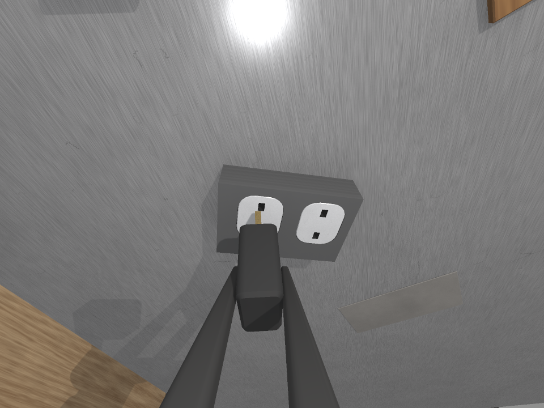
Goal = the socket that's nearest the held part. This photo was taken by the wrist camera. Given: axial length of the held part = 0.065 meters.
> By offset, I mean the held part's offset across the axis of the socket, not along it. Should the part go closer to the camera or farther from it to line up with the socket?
Closer

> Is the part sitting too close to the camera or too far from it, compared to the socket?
Too far

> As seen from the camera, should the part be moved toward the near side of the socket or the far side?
near

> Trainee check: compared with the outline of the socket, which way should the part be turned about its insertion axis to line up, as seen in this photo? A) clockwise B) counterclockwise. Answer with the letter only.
A

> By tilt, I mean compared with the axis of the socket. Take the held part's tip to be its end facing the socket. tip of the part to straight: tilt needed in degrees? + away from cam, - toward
+5°

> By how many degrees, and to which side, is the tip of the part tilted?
2° to the left

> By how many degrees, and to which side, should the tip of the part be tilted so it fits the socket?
2° to the right
